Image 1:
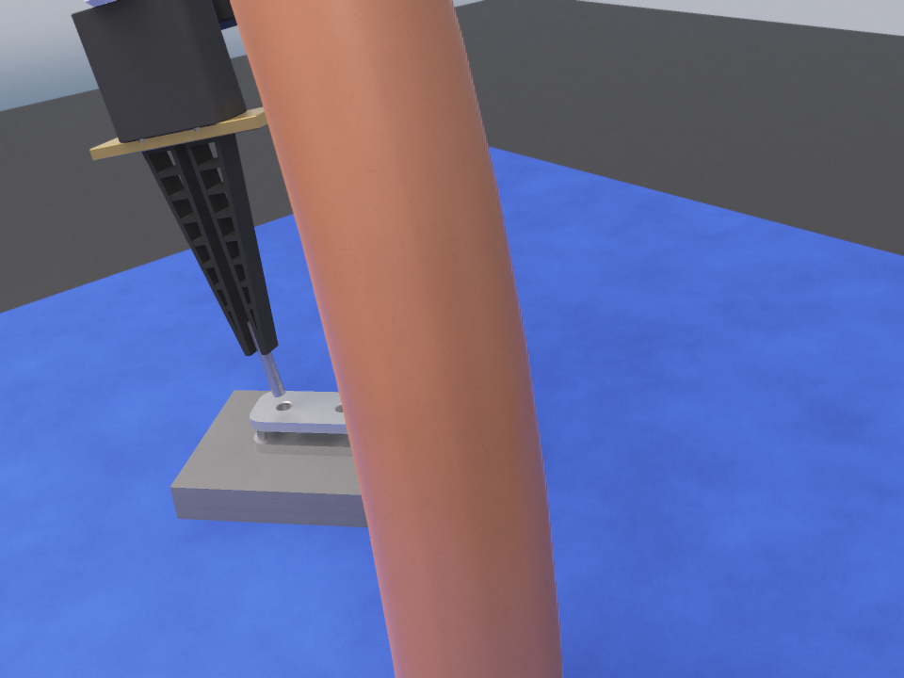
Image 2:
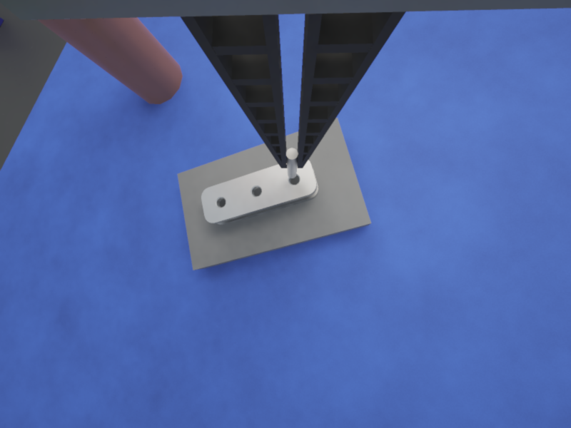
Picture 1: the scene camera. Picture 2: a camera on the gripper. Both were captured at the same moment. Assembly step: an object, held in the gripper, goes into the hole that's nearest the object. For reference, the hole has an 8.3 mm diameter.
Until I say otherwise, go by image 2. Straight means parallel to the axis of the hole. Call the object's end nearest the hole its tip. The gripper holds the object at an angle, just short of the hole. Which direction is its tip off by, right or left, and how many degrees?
Left, 12 degrees

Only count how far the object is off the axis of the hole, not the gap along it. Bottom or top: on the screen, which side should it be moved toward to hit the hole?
bottom

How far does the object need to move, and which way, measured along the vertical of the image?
2 mm toward the bottom
